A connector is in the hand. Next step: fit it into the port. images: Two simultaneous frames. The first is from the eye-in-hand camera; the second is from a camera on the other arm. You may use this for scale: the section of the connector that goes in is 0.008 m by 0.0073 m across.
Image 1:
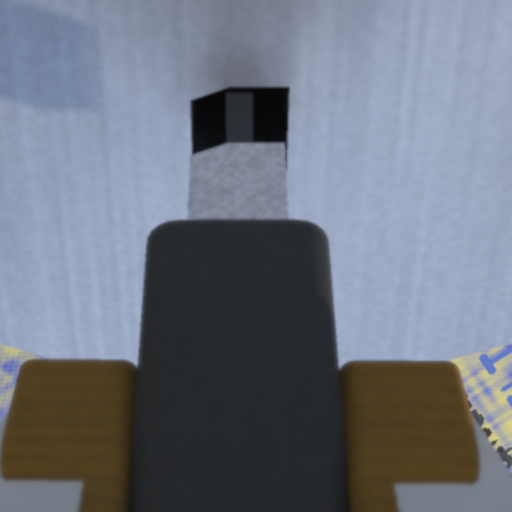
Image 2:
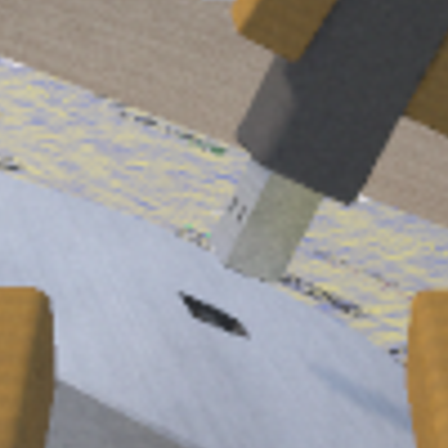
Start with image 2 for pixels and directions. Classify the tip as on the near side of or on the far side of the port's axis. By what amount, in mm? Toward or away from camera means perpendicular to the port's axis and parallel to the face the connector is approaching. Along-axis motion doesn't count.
far side, 0.3 mm
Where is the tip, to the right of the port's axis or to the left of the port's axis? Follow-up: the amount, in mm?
right, 0.1 mm
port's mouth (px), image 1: (239, 130)
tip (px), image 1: (237, 182)
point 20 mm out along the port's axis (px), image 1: (239, 297)
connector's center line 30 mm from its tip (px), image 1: (238, 478)
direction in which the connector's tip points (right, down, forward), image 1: [0.03, -0.68, 0.74]
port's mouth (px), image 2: (215, 316)
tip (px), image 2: (242, 266)
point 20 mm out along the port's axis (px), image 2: (297, 160)
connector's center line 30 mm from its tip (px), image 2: (368, 26)
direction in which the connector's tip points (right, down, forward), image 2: [-0.45, 0.88, 0.18]
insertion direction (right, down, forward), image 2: [-0.45, 0.88, 0.17]
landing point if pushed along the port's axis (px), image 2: (216, 316)
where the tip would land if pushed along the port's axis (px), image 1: (237, 133)
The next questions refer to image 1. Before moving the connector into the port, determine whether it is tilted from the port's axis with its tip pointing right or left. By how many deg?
left, 0.2°
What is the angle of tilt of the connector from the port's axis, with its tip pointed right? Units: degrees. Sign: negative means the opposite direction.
-0.2
